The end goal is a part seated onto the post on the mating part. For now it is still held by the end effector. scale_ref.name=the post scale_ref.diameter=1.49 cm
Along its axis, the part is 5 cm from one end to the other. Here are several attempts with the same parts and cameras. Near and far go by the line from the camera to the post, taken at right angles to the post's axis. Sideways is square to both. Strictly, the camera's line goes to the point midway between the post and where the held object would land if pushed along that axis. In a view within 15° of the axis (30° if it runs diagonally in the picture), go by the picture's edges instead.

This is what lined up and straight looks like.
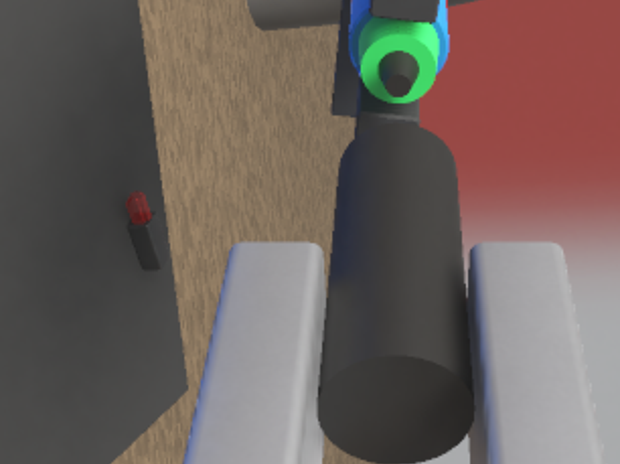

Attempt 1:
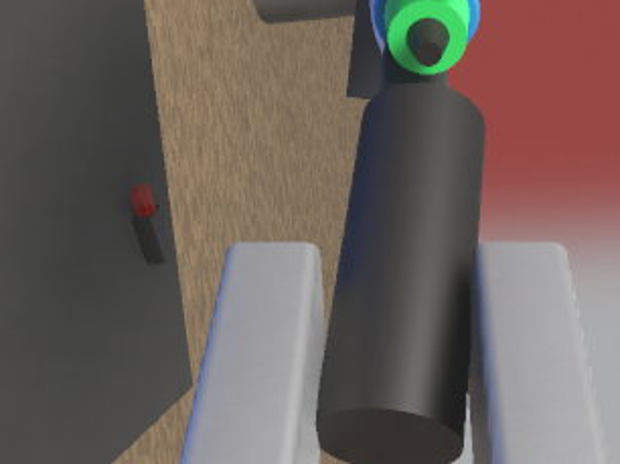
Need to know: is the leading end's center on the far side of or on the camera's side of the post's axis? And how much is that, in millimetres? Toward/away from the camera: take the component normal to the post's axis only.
1 mm to the camera's side
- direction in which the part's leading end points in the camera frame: [0.10, -0.84, 0.54]
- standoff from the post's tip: 25 mm

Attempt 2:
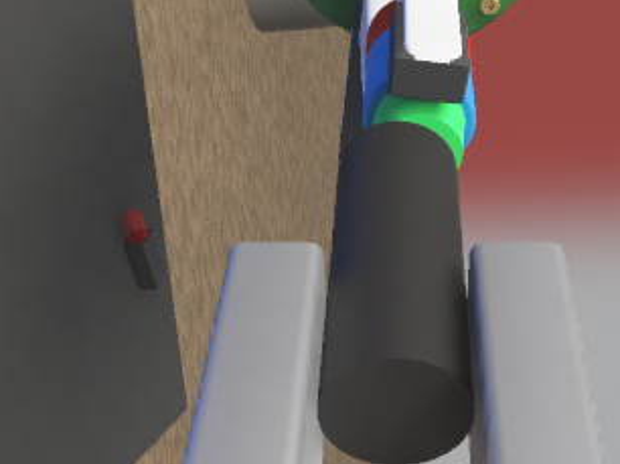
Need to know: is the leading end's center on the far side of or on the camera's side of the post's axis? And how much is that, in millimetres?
1 mm to the camera's side
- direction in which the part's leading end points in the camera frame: [0.00, -0.64, 0.76]
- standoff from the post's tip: 1 mm

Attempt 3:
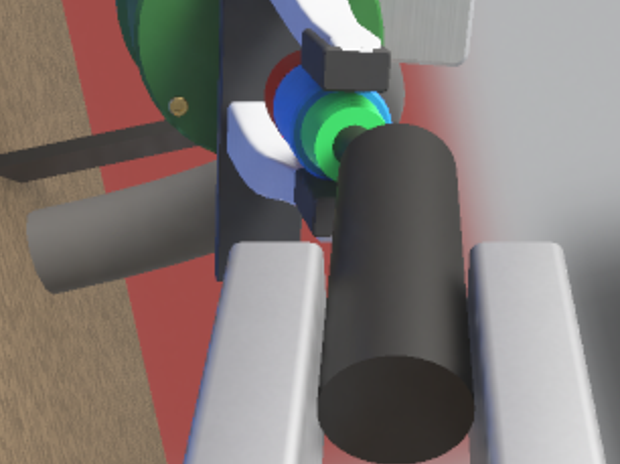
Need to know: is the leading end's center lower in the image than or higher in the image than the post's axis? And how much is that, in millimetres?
1 mm higher
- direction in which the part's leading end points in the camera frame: [0.00, -0.63, 0.77]
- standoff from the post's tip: 15 mm

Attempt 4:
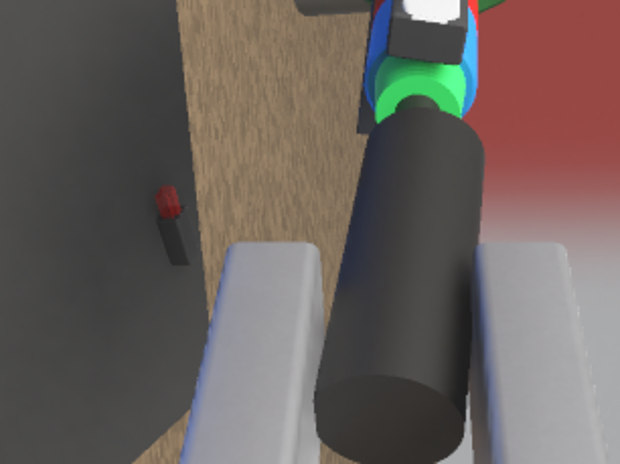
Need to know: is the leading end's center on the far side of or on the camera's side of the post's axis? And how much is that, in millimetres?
0 mm
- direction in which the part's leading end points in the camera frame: [0.10, -0.71, 0.69]
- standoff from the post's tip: 5 mm

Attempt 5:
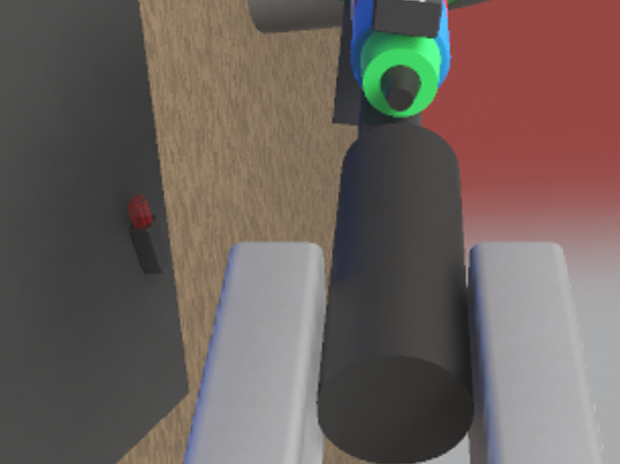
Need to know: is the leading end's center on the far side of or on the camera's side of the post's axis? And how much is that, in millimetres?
3 mm to the camera's side
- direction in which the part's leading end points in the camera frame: [0.01, -0.63, 0.77]
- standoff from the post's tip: 28 mm

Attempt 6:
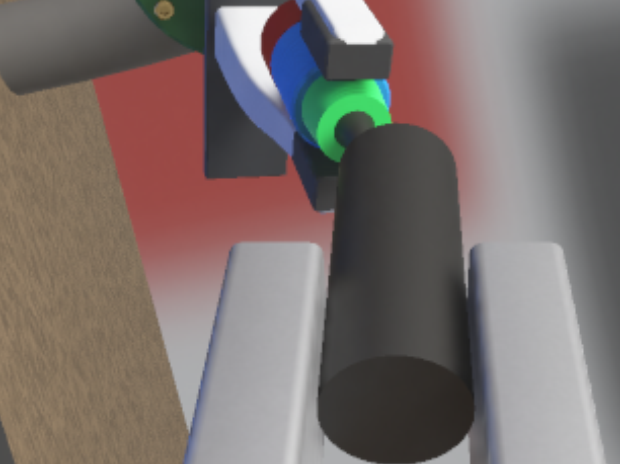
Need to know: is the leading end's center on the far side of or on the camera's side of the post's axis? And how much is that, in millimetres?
5 mm to the camera's side
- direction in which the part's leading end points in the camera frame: [0.00, -0.63, 0.77]
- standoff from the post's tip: 19 mm

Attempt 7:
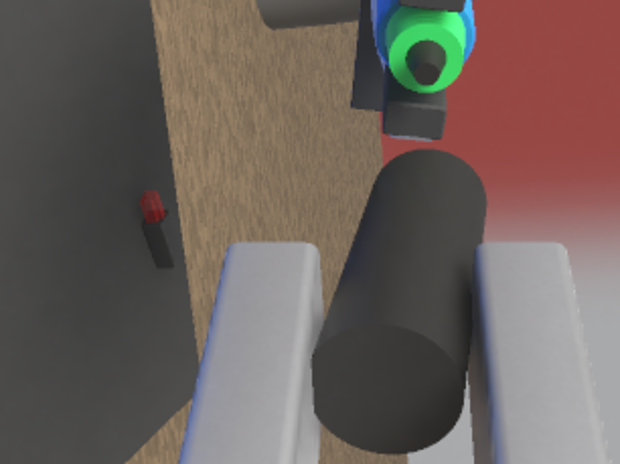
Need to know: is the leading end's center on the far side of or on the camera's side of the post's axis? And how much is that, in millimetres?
6 mm to the far side
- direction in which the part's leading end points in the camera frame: [0.12, -0.50, 0.86]
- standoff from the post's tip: 31 mm
